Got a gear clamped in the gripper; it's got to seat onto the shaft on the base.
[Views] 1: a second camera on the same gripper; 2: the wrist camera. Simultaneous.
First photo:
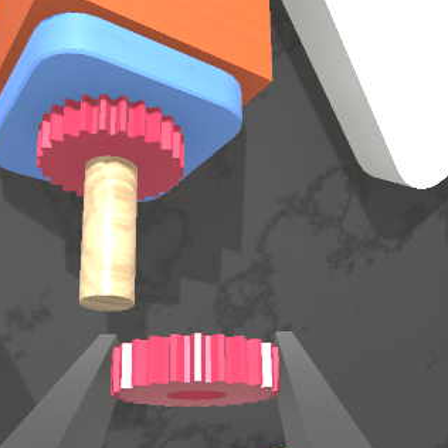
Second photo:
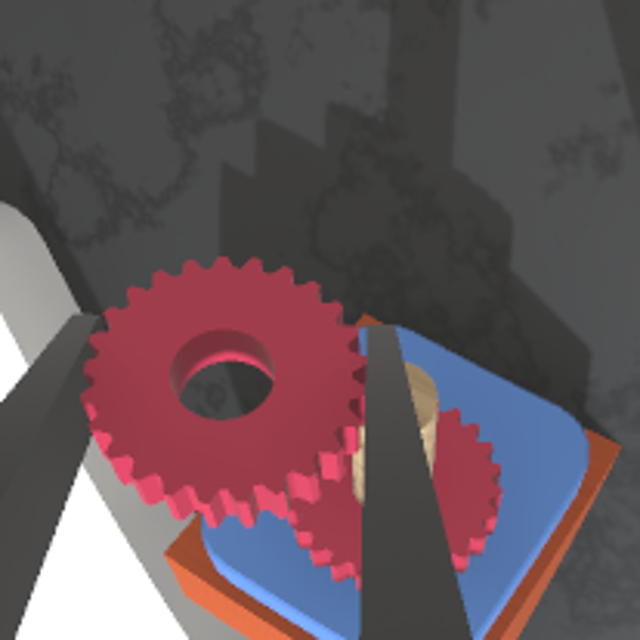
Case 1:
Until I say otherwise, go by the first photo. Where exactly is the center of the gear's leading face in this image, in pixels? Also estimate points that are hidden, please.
(196, 354)
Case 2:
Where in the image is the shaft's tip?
(106, 303)
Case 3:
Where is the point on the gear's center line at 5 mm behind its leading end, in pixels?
(196, 378)
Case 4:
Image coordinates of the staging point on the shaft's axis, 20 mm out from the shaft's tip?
(103, 393)
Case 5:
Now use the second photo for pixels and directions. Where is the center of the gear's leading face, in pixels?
(229, 403)
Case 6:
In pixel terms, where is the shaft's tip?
(393, 398)
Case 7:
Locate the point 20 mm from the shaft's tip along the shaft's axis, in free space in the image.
(393, 330)
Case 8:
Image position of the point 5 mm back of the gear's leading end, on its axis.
(225, 386)
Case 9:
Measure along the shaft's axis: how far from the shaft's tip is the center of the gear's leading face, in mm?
13.3 mm
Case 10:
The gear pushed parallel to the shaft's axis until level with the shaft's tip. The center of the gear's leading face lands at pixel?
(240, 444)
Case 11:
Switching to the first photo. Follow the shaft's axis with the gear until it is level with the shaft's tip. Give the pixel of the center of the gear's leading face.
(196, 291)
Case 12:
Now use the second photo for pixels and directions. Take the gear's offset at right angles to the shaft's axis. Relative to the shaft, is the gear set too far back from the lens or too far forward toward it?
Too far forward toward the lens, 4.7 mm.
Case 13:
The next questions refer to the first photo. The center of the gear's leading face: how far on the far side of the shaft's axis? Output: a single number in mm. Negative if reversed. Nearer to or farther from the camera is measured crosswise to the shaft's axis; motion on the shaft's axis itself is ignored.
-9.6
